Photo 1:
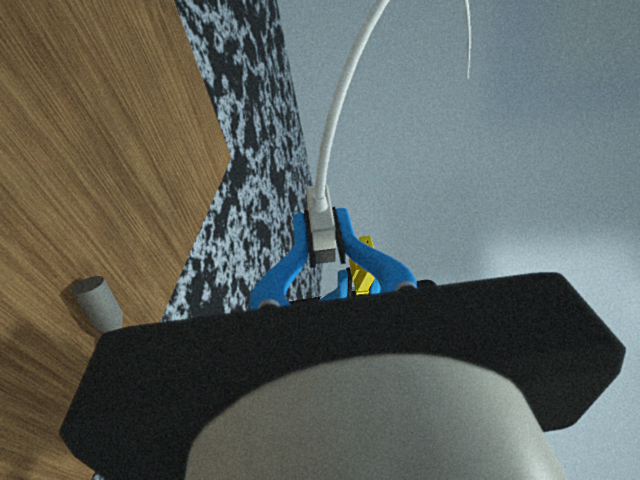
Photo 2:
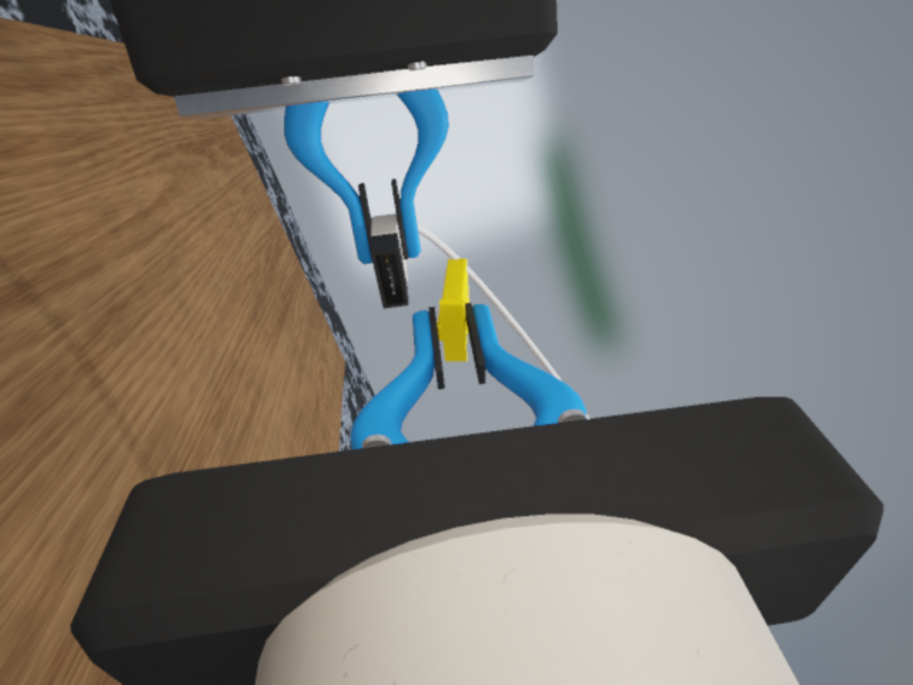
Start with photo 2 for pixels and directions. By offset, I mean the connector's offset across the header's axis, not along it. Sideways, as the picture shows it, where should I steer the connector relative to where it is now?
Further left
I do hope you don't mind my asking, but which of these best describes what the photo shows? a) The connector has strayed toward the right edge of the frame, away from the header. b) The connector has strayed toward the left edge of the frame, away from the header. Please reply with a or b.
a
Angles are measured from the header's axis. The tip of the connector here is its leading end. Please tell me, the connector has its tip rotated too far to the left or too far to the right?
Too far to the right.
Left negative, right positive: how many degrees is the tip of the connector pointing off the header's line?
10°
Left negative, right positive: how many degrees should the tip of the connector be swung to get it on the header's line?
-10°
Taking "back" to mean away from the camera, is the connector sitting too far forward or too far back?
too far forward
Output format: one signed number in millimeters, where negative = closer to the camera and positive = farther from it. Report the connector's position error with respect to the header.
-3.2
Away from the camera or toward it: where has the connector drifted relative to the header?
Toward it
